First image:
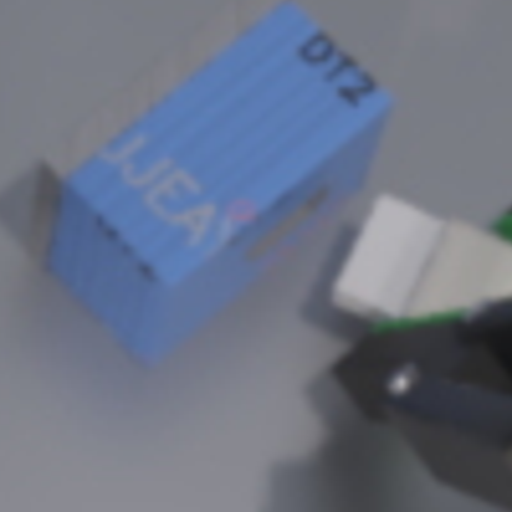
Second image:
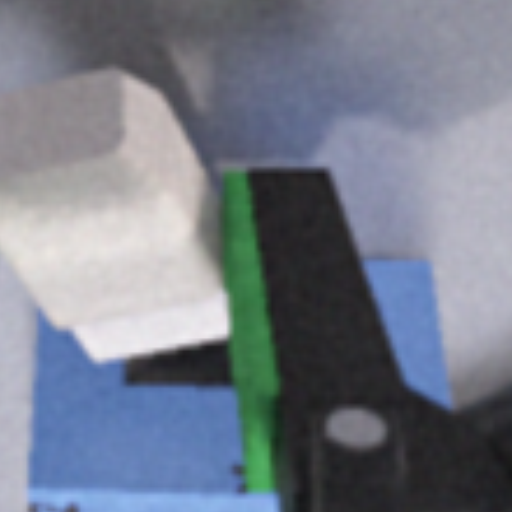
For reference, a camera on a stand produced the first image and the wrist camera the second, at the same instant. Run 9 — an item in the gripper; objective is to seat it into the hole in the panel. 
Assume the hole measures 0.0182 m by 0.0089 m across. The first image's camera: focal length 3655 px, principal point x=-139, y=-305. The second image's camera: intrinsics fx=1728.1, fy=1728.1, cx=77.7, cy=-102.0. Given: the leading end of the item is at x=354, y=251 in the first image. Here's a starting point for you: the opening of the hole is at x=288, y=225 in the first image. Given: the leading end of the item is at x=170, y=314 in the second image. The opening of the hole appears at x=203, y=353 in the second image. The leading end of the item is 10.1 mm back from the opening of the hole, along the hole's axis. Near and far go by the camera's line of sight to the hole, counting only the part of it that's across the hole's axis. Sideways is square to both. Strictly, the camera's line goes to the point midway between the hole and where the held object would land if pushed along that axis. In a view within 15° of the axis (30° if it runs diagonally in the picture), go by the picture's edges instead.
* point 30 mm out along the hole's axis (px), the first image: x=429, y=364
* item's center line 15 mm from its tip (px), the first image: x=445, y=294
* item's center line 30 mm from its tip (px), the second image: x=72, y=160
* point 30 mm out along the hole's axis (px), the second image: x=214, y=193
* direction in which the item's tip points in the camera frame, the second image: [0.36, 0.67, 0.65]
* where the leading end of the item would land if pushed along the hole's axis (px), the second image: x=168, y=364
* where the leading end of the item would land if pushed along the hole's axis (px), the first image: x=308, y=205

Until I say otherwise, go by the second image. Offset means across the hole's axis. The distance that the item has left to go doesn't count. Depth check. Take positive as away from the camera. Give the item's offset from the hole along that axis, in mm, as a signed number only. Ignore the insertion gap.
-1.8

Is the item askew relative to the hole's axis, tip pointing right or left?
right

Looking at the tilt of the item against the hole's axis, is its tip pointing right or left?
right

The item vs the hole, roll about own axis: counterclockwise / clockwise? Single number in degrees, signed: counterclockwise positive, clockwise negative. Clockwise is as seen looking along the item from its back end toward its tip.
1

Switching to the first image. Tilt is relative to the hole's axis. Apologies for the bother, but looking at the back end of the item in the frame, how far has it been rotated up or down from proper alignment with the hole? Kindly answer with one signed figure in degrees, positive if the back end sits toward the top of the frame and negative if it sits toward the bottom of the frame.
+19°
